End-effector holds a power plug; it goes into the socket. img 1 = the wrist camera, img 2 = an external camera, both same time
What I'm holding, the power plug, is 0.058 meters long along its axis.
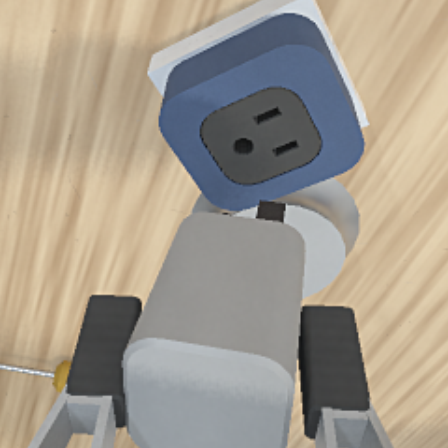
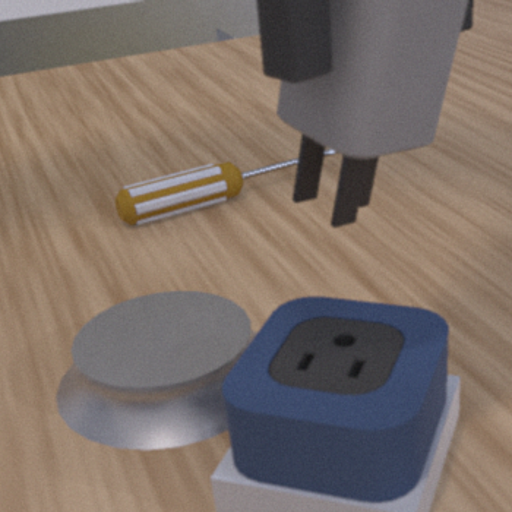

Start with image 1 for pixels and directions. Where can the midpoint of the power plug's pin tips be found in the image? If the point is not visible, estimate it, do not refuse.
(249, 223)
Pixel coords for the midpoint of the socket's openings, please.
(260, 139)
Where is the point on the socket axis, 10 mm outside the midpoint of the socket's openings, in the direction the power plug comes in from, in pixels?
(261, 158)
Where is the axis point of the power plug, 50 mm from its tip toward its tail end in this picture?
(212, 377)
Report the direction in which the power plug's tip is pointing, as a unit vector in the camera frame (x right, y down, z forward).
[0.19, -0.45, 0.87]
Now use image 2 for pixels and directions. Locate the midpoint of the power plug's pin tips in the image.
(340, 208)
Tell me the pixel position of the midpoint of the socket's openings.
(337, 352)
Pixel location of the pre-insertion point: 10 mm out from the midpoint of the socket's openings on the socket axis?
(335, 317)
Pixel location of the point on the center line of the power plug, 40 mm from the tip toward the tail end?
(374, 23)
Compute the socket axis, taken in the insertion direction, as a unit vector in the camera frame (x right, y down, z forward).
[0.06, 0.83, 0.55]
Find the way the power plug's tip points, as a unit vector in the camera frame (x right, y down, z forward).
[-0.16, 0.81, 0.56]
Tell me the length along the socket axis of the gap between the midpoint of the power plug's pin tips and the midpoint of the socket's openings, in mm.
37 mm
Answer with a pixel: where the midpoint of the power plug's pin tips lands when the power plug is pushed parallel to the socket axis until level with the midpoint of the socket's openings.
(347, 346)
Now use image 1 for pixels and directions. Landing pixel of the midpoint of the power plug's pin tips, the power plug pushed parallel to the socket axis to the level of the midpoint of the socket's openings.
(248, 139)
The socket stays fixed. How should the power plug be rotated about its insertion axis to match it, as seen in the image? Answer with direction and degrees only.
counterclockwise 30 degrees
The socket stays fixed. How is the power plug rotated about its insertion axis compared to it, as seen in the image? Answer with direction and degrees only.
clockwise 30 degrees
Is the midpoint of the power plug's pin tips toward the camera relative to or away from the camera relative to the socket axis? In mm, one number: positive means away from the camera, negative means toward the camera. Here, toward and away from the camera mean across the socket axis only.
0
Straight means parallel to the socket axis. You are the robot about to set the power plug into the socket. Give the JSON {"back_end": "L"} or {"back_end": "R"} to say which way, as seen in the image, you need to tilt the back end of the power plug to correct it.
{"back_end": "R"}
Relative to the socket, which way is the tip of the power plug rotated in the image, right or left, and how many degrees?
Right, 7 degrees
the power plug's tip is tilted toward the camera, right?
no
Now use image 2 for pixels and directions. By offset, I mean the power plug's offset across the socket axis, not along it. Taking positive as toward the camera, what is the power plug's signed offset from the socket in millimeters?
-3 mm
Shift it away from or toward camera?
Toward
